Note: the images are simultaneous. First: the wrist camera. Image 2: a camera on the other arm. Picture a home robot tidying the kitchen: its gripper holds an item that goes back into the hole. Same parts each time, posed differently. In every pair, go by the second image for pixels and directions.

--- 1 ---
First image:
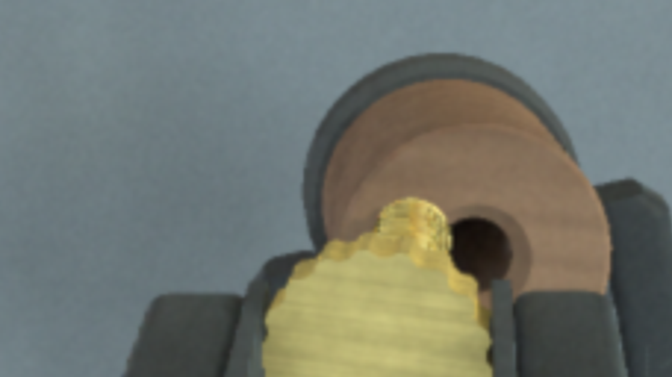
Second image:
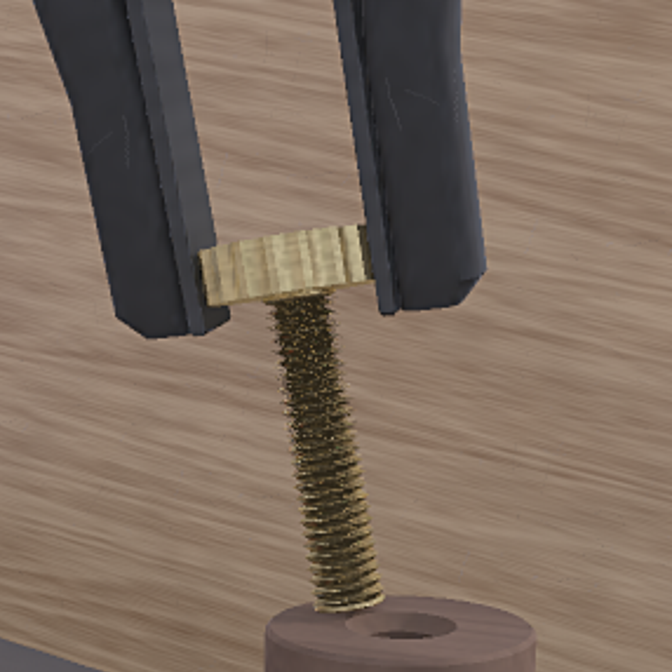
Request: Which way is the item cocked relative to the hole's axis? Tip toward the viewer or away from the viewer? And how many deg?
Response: 3° toward
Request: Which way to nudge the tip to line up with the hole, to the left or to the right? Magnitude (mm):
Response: 4.1 mm right
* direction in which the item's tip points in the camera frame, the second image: [0.15, 0.97, 0.19]
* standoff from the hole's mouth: 0.6 mm

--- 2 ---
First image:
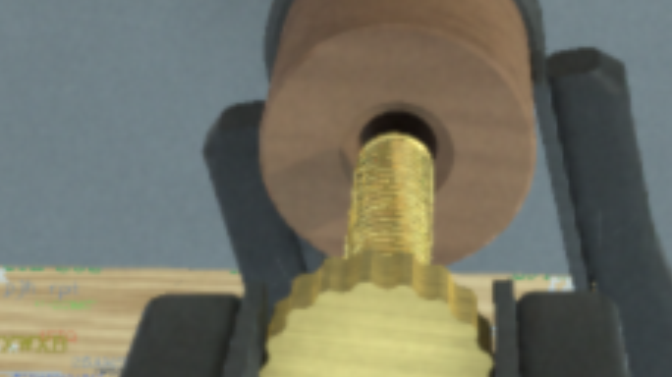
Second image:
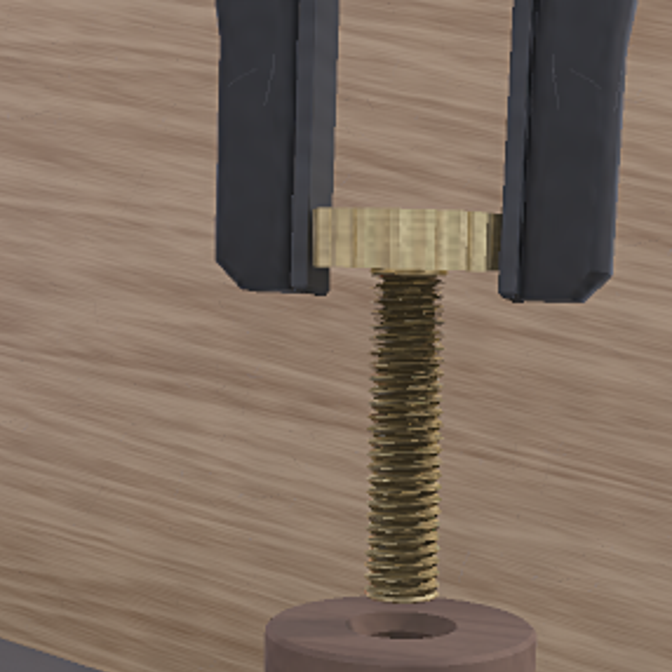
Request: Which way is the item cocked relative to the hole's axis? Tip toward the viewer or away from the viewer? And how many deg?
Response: 0°
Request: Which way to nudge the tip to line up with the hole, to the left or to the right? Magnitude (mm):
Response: 0.1 mm right
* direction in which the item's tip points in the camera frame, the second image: [-0.03, 0.97, 0.24]
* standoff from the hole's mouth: 2.3 mm

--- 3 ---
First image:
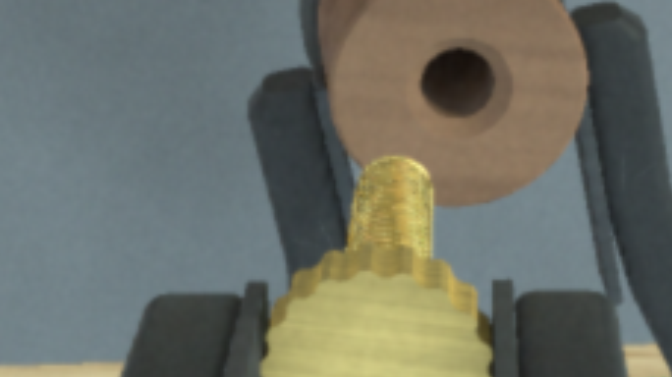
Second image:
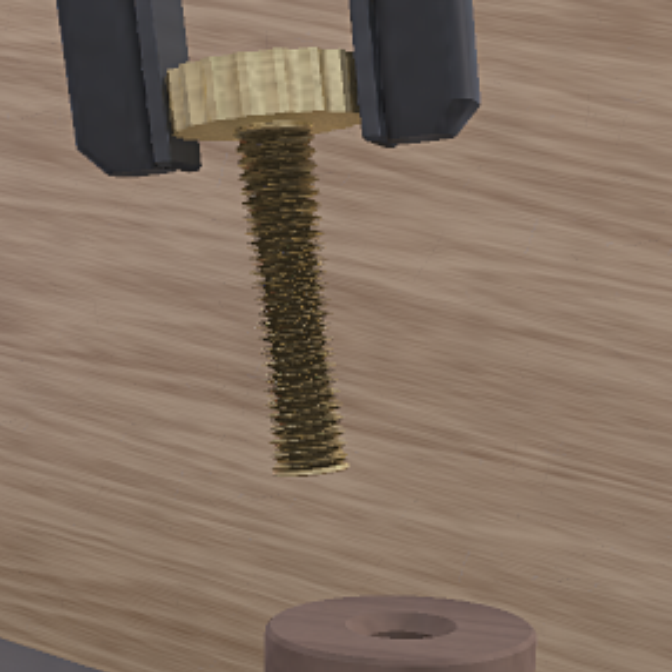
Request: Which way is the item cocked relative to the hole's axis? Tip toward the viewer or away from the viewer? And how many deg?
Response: 2° toward
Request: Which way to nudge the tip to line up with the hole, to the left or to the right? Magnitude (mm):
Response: 7.2 mm right
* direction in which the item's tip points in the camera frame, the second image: [0.09, 0.97, 0.21]
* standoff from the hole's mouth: 12.2 mm
